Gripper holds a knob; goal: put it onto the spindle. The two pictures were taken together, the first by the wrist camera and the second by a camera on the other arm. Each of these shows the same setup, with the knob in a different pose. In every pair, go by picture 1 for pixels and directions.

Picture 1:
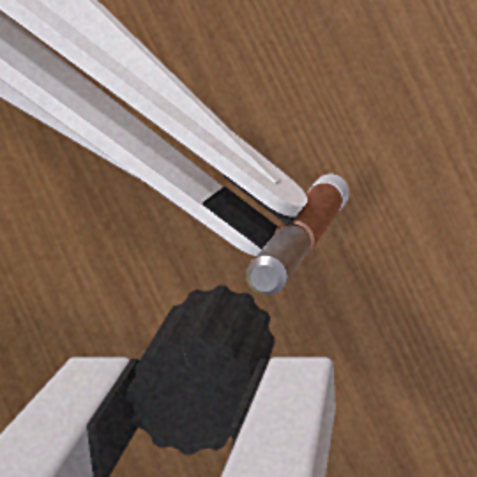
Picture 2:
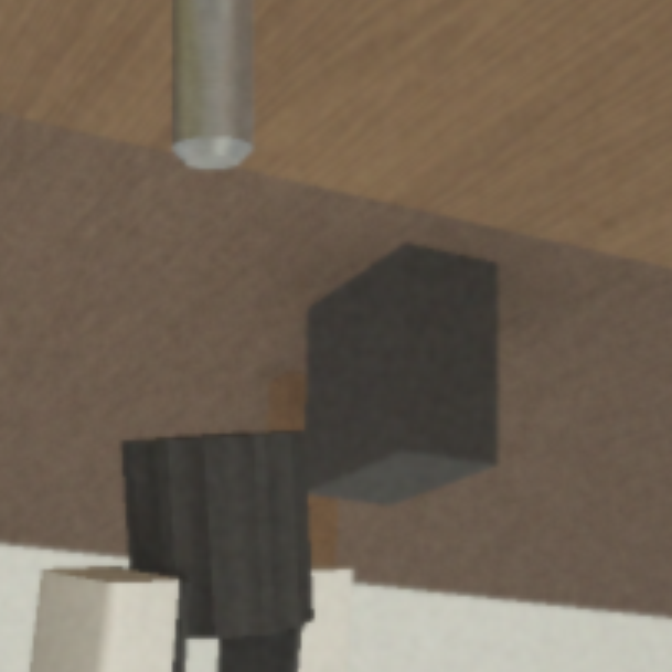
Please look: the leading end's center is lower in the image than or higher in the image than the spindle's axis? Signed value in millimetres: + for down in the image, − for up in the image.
0.0
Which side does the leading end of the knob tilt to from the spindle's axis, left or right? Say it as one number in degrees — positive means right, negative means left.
-7.0
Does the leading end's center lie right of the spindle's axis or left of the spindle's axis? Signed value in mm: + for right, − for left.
0.0
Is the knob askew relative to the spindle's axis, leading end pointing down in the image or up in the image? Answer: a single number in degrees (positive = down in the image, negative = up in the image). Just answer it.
-1.4
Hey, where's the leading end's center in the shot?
[218, 337]
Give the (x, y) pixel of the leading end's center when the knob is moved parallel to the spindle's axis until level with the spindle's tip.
[264, 278]

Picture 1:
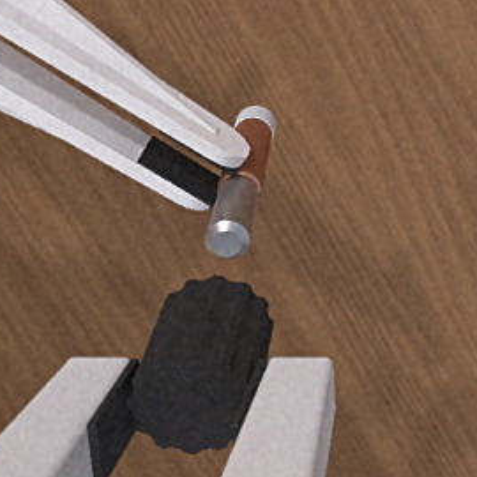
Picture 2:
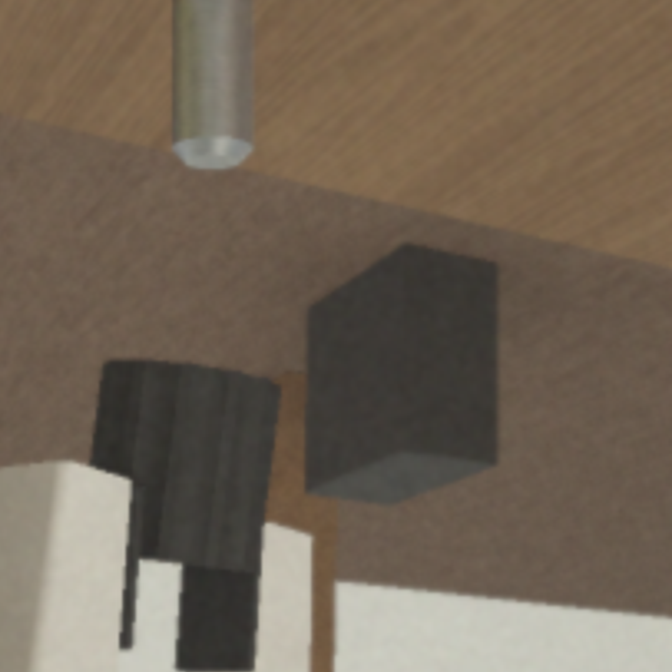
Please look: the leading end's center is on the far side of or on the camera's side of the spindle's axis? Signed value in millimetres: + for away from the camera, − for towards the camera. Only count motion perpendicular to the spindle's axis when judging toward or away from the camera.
2.9
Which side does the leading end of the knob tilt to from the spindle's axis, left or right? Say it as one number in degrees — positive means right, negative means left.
2.6
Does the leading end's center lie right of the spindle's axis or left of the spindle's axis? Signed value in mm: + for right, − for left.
1.5
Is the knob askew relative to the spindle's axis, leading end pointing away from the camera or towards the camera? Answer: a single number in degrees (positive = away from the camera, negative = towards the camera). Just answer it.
-7.0
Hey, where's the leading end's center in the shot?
[217, 321]
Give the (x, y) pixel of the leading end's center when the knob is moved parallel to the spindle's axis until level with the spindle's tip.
[231, 259]
